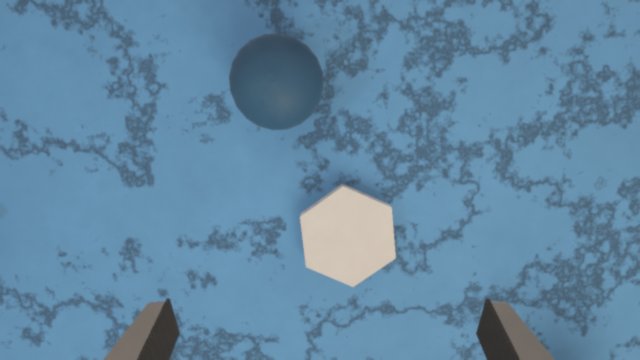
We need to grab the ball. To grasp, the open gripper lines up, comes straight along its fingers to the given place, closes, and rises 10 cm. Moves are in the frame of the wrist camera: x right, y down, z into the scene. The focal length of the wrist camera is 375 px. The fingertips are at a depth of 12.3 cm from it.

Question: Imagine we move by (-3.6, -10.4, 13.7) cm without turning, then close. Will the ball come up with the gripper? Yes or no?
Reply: Yes

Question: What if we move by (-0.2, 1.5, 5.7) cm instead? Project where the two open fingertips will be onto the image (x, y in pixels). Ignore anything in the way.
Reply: (216, 304) and (424, 304)

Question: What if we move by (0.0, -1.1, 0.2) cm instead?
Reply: (177, 281) and (477, 280)

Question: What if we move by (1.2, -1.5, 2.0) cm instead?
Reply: (226, 258) and (489, 258)

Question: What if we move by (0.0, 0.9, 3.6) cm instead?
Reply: (208, 307) and (443, 307)
